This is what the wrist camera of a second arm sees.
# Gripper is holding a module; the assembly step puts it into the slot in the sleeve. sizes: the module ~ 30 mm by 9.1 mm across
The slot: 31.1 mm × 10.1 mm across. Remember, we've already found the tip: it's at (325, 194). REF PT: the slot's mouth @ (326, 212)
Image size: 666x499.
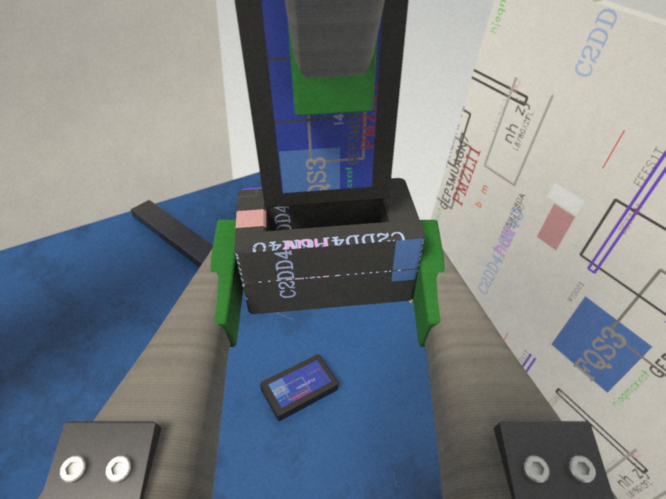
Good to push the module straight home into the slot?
Yes. It's lined up and straight, so push it straight in.
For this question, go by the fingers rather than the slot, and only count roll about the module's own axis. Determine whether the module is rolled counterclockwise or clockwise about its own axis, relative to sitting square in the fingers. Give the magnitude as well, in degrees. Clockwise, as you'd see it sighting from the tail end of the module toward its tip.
0°
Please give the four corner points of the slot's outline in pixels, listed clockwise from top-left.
(265, 204), (382, 195), (389, 220), (265, 229)
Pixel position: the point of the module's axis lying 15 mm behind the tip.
(324, 142)
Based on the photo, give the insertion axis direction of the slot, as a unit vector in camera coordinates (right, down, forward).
[0.02, 0.71, 0.70]
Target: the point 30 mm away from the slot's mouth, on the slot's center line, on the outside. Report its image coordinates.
(323, 102)
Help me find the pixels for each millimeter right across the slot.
3.9
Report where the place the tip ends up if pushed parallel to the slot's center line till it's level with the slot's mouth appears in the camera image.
(326, 212)
